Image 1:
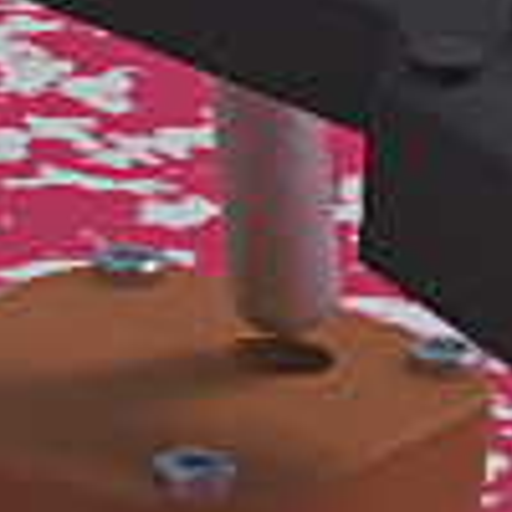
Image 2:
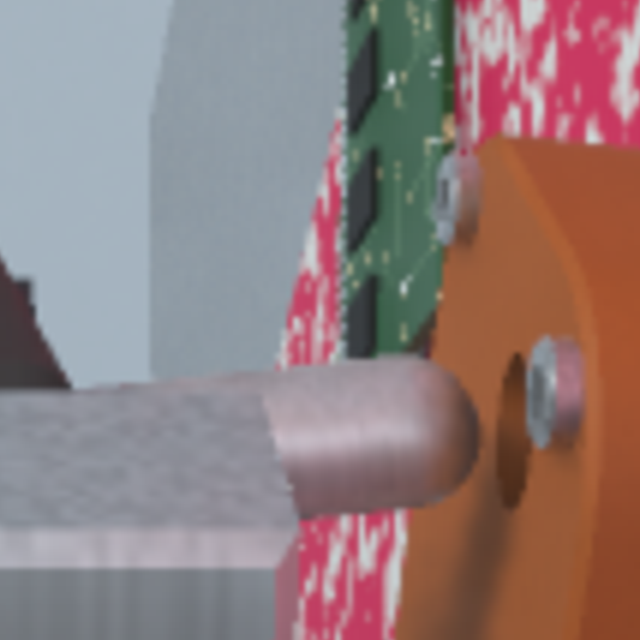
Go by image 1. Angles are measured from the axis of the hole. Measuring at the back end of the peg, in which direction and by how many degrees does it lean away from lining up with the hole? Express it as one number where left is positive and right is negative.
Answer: +8.3°

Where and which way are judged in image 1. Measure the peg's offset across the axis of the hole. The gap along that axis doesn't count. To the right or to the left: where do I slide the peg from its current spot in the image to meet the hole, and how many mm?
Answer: To the left, 0.6 mm

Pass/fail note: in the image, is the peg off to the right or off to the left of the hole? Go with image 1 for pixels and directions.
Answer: Off to the right

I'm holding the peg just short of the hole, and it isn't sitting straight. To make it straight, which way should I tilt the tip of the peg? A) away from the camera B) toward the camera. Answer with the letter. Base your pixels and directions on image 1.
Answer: B

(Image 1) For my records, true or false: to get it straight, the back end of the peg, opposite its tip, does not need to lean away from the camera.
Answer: False

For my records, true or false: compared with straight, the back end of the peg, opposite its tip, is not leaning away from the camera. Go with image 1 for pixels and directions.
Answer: True
